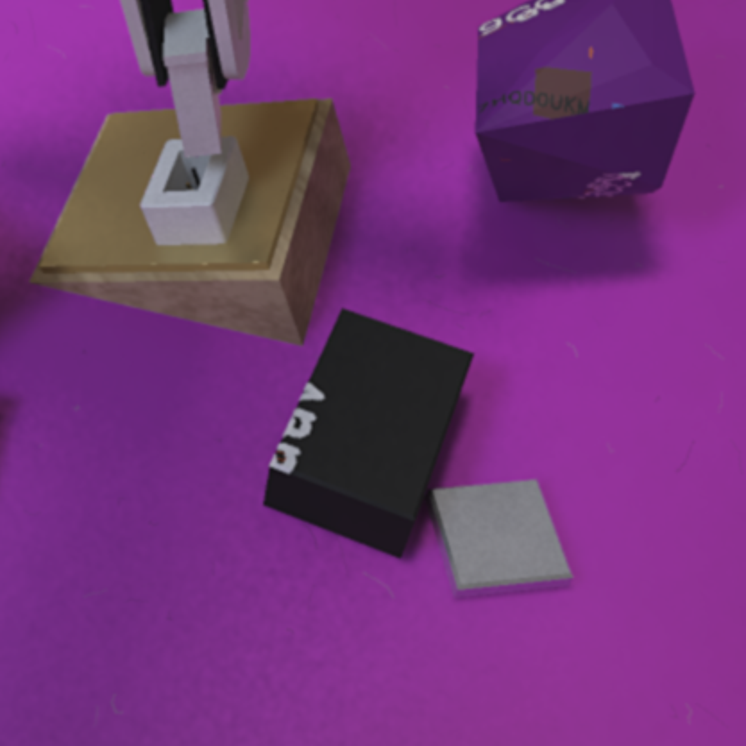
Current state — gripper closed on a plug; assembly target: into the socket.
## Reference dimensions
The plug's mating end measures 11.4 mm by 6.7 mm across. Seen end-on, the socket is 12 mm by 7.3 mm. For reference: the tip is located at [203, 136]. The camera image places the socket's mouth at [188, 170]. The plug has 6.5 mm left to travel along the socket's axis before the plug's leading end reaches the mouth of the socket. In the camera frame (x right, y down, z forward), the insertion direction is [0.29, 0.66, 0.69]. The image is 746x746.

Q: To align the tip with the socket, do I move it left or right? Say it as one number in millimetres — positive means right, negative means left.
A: -4.8
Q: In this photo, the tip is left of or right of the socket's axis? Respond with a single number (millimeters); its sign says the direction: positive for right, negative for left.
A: +4.8
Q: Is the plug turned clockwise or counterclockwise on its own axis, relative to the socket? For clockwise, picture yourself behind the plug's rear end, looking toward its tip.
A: counterclockwise
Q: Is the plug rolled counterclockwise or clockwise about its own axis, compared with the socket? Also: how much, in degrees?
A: counterclockwise, 14°
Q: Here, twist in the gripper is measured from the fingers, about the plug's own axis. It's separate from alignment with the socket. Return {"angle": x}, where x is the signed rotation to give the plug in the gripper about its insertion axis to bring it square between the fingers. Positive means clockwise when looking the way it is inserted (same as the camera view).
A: {"angle": 14}
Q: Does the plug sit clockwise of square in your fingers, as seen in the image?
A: No
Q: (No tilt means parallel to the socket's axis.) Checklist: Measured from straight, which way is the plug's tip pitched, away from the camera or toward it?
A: The tip is pitched 3° away from the camera.
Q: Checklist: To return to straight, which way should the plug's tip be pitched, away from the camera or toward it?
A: The tip should be pitched 3° toward the camera.
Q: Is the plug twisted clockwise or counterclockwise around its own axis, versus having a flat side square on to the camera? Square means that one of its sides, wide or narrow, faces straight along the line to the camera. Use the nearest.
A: clockwise
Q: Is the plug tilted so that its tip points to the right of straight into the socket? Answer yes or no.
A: no
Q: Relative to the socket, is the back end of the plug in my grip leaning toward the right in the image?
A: Yes
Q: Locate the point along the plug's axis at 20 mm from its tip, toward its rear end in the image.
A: [187, 47]
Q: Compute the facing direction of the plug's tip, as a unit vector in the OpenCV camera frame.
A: [0.16, 0.66, 0.73]
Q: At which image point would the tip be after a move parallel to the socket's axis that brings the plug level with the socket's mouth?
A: [212, 163]
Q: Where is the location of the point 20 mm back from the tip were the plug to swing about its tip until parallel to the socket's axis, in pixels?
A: [172, 48]
